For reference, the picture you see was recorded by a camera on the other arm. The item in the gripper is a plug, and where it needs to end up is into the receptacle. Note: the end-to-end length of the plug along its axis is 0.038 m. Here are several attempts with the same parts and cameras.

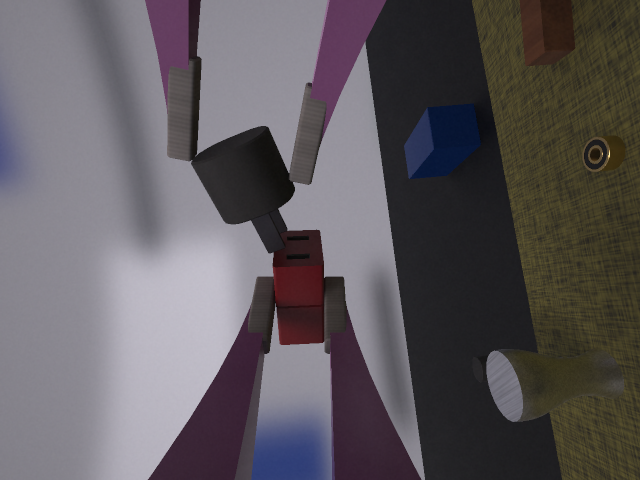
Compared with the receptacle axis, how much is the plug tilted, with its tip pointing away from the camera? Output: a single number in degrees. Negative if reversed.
-3

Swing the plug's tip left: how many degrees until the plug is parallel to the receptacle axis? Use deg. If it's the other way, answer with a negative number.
20

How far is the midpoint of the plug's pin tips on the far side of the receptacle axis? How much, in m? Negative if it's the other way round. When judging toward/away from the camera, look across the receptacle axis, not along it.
0.003
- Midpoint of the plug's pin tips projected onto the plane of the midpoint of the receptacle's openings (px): (279, 244)
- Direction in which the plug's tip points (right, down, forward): [0.36, 0.81, 0.47]
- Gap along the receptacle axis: 0.001 m

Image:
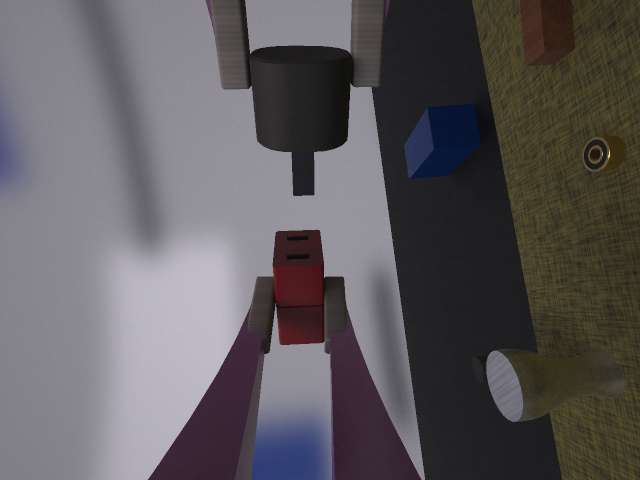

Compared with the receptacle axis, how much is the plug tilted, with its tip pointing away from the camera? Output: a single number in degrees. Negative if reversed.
6

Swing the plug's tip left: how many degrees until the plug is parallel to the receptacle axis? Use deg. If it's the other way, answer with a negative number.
-1

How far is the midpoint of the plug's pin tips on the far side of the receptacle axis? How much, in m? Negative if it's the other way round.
-0.003
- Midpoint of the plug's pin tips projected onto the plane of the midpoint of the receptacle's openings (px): (305, 251)
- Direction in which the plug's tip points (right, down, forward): [-0.01, 0.81, 0.59]
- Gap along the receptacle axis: 0.024 m

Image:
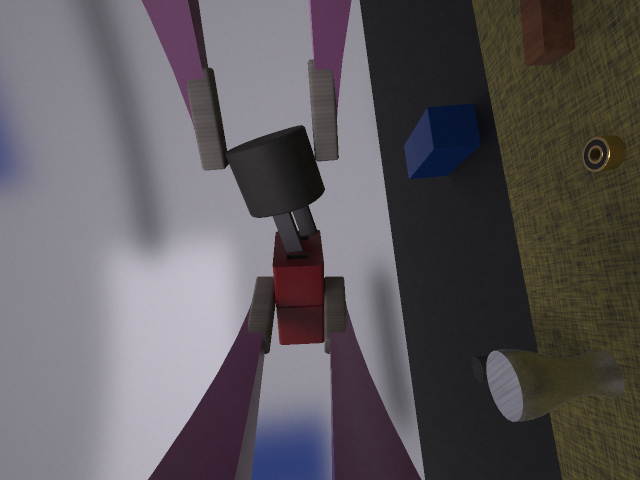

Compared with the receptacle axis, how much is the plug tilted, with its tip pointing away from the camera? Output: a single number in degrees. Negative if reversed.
-8

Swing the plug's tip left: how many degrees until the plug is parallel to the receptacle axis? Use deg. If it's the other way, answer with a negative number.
17

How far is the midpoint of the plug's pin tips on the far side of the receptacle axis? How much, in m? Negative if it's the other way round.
0.000
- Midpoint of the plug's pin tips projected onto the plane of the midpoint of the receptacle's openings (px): (303, 246)
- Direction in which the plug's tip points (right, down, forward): [0.31, 0.87, 0.37]
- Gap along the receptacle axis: 0.002 m

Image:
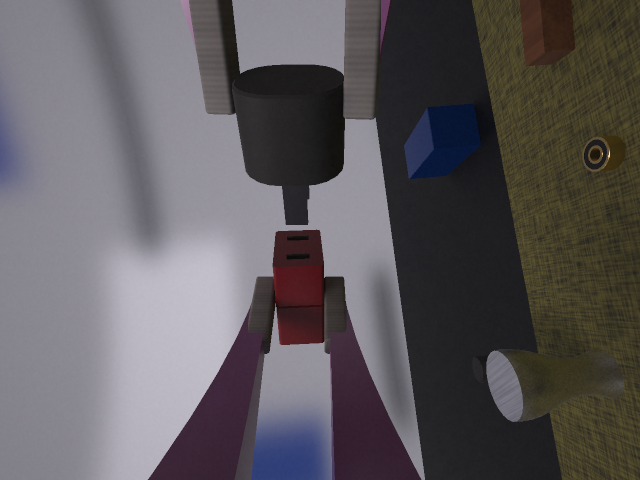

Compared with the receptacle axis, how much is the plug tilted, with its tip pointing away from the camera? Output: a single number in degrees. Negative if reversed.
11

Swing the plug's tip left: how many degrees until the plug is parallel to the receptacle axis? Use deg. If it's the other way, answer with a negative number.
1

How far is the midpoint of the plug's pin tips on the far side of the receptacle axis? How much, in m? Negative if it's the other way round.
-0.013
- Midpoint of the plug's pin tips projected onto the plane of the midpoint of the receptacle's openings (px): (300, 268)
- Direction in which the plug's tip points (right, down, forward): [0.02, 0.75, 0.66]
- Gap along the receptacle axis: 0.020 m

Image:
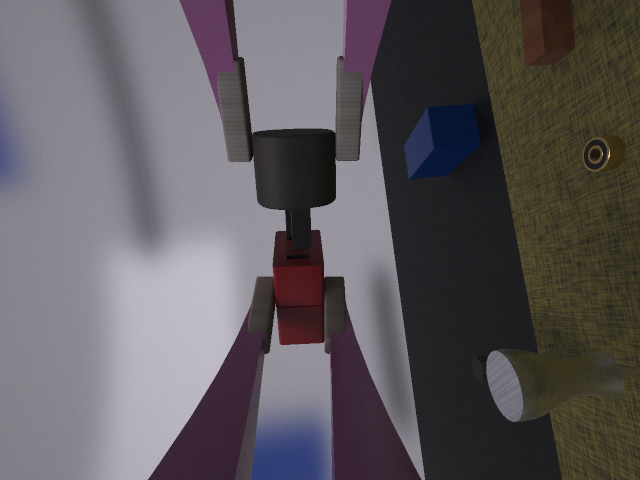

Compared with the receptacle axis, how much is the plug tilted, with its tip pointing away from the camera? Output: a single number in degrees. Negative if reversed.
-8

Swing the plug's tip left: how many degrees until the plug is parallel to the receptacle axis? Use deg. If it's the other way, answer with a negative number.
0
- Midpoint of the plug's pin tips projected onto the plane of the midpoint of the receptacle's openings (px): (298, 246)
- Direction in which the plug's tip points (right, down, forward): [0.02, 0.93, 0.37]
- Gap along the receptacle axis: 0.002 m

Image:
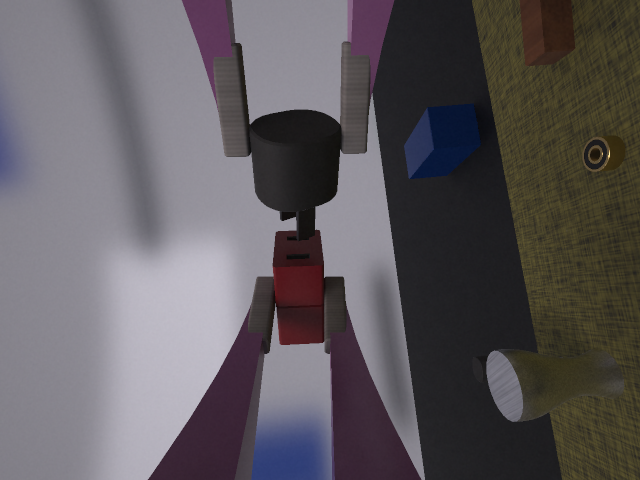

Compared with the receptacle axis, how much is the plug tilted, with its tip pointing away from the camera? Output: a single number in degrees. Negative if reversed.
10

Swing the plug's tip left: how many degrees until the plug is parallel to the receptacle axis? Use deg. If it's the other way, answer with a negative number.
-2

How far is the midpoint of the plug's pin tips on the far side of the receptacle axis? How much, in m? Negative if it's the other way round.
0.003
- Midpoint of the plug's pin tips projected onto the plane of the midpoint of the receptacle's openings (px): (297, 243)
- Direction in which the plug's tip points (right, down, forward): [-0.03, 0.76, 0.65]
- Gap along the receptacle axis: 0.006 m

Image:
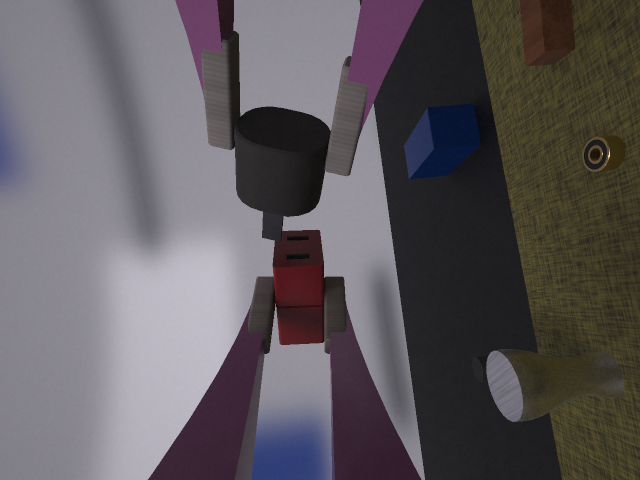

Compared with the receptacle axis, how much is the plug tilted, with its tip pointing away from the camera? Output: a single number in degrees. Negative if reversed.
17

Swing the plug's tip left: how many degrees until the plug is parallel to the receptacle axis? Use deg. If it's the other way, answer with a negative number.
-7

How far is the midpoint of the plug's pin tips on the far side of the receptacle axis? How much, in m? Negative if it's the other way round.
0.001
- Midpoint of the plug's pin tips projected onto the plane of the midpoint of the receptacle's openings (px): (278, 246)
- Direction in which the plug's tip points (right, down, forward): [-0.14, 0.68, 0.72]
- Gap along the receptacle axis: 0.008 m

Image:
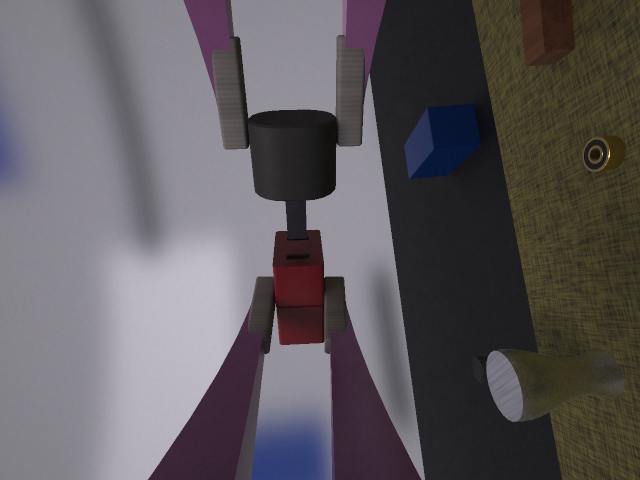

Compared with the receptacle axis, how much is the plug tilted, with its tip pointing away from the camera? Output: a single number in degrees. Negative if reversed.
0

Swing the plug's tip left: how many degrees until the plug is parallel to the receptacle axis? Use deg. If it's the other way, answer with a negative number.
0

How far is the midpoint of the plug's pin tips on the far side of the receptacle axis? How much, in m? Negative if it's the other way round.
0.000
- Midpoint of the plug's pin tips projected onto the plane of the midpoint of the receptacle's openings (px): (298, 246)
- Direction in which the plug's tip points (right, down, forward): [0.01, 0.86, 0.50]
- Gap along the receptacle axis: 0.007 m
